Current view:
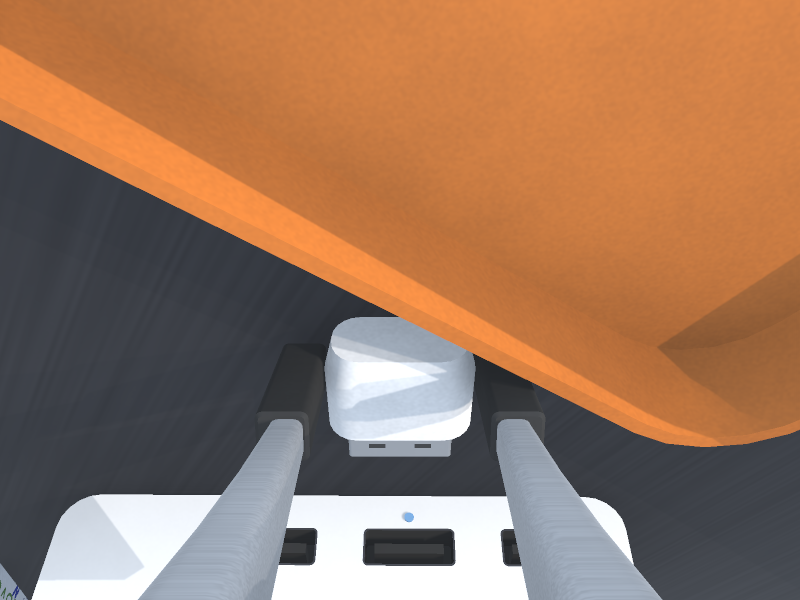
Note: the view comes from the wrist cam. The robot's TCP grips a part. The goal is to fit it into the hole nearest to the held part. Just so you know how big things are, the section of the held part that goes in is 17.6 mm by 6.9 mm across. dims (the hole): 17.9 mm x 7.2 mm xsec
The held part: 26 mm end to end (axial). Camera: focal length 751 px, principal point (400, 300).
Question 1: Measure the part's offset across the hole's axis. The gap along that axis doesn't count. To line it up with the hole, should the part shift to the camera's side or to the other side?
the camera's side
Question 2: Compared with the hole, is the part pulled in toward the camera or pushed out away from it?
Pushed out
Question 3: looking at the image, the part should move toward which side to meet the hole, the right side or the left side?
the right side
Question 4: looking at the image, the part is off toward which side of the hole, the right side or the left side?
the left side
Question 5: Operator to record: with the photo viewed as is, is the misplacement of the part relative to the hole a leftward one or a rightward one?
Leftward
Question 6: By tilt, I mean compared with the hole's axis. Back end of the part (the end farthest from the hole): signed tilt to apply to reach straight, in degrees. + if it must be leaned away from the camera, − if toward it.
-5°
